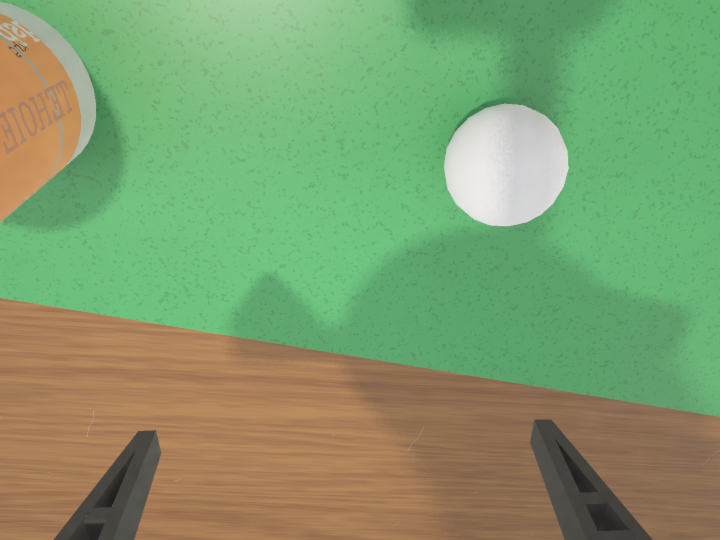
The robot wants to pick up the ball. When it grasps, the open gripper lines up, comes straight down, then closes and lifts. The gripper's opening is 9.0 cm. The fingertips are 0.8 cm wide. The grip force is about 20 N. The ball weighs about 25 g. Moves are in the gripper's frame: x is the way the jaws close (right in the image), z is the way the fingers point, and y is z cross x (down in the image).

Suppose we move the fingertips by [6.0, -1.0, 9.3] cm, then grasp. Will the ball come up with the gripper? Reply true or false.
false

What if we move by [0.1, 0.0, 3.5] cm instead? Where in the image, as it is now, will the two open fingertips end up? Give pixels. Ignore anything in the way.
[194, 350] and [501, 343]

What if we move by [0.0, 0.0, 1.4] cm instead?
[172, 399] and [516, 390]

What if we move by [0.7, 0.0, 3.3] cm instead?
[213, 354] and [522, 346]

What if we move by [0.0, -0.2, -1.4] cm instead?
[139, 484] and [551, 471]
